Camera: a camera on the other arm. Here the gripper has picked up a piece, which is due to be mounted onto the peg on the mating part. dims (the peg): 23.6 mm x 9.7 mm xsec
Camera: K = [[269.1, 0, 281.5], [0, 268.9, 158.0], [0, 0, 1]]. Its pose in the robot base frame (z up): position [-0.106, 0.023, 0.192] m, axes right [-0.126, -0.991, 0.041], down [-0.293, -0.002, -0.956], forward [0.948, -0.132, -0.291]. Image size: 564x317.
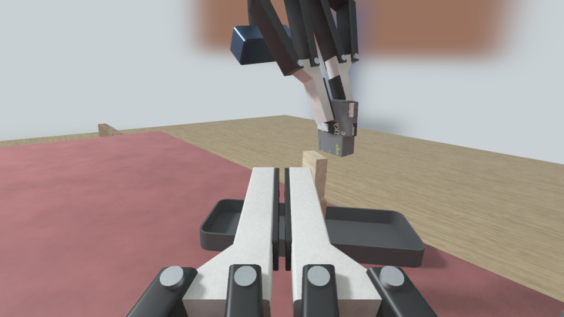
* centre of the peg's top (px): (314, 154)
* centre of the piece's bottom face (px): (335, 151)
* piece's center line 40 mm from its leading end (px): (336, 101)
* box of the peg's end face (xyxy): [303, 150, 327, 159]
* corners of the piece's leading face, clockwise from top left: (317, 149), (329, 146), (354, 153), (342, 157)
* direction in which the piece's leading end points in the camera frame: [0.03, 0.95, 0.32]
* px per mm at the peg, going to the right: 1.3
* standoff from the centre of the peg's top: 1 mm
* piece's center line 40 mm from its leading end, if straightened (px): (340, 101)
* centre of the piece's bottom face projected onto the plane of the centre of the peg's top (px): (334, 153)

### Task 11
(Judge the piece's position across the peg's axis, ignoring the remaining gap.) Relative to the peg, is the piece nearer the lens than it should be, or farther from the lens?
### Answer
Farther

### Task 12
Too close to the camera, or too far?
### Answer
Too far.

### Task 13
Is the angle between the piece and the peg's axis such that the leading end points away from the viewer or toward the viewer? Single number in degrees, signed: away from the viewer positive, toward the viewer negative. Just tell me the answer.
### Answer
2

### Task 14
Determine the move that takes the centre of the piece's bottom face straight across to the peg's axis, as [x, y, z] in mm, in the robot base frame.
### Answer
[-4.7, 17.8, 0.0]

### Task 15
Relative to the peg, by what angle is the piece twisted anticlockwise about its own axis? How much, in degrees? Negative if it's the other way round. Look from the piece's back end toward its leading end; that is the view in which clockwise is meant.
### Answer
15

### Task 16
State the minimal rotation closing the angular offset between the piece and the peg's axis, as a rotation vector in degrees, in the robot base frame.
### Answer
[4, 1, 0]

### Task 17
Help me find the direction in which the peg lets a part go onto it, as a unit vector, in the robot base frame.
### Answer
[0.00, 0.00, -1.00]

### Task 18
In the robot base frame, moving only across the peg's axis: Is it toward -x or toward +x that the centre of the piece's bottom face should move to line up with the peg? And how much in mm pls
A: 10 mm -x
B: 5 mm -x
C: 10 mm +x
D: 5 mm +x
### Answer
B
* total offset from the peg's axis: 18 mm
